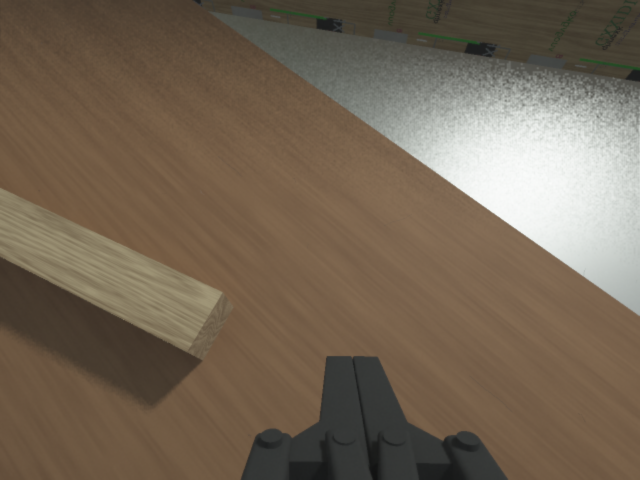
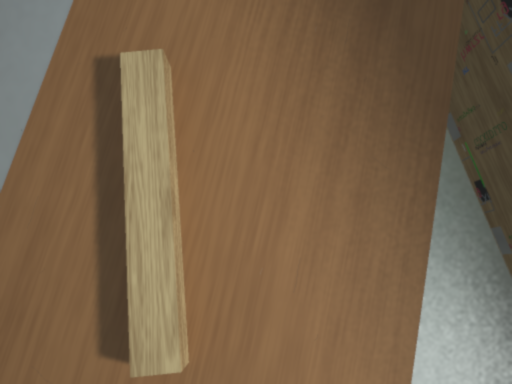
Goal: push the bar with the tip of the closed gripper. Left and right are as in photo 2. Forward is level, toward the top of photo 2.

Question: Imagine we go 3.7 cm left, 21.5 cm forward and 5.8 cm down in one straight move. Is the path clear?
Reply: No
